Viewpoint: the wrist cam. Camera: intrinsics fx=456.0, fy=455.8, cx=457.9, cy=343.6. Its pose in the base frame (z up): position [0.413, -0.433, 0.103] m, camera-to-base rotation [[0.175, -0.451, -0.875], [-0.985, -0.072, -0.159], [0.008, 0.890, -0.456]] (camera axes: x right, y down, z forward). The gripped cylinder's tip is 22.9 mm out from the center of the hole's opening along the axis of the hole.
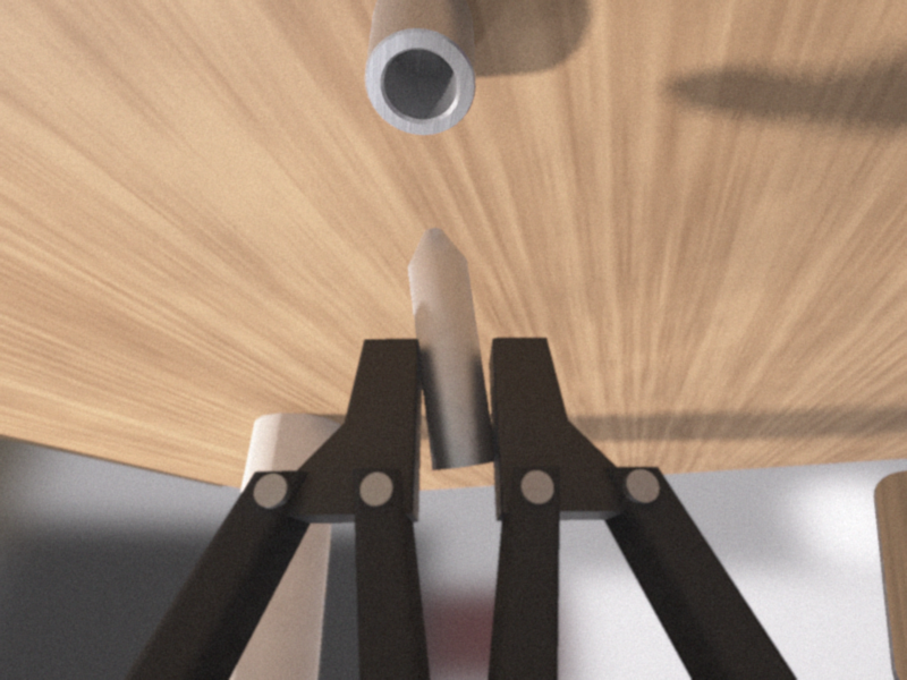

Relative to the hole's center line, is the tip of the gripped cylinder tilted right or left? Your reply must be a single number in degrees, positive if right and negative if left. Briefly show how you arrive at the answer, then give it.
Tip at [433, 232]
30 mm back along its center line: [453, 381]
If it were straight, that would be at [430, 371]
The difference has a component of 25.1 px right
At about 5.67 px/mm, that's 25.1 / 5.67 = 4.4 mm
Its back end leans asin(4.4 / 30) = 8° that way, so its tip points left
So: -8
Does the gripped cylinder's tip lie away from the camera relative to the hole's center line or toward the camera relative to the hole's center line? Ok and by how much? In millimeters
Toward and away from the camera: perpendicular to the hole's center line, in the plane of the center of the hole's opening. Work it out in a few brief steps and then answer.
Tip at [433, 232], hole at [420, 88]
Gap along the axis ≈ 22.9 mm
Pushed straight in, it lands at [435, 152]
Its miss has a component of 62.0 px away from the camera
Scale that way ≈ 4.28 px/mm
Offset = 62.0 / 4.28 = 14.5 mm
So: away, 14.5 mm
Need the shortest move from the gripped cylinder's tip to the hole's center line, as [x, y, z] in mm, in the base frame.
[14.1, 4.7, 0.0]
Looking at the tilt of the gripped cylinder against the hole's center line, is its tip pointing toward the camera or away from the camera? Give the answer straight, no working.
toward
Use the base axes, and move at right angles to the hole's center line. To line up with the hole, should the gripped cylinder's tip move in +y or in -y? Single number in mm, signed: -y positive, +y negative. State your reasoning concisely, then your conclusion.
Move right ≈ -3.4 mm, along [0.09, -1.00, 0.00]
Move away from the camera ≈ -14.5 mm, along [-1.00, -0.09, 0.00]
y: -3.4 × -1.0 + -14.5 × -0.09 = 4.7 mm
So: -4.7
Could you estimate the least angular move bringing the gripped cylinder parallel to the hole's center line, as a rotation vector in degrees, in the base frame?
[-10, 13, 0]
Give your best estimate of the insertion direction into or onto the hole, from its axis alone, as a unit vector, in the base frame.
[0.00, 0.00, -1.00]
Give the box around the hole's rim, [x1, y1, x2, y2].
[383, 51, 457, 121]
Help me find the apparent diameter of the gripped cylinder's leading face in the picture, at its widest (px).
20 px
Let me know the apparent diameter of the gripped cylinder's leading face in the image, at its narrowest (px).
9 px
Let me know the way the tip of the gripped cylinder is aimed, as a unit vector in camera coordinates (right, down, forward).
[-0.13, -0.97, 0.22]
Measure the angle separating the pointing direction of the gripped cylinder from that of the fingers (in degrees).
16°
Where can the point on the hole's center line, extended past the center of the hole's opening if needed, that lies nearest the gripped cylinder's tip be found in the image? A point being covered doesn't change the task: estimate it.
[416, 174]
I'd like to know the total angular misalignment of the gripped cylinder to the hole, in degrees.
16°
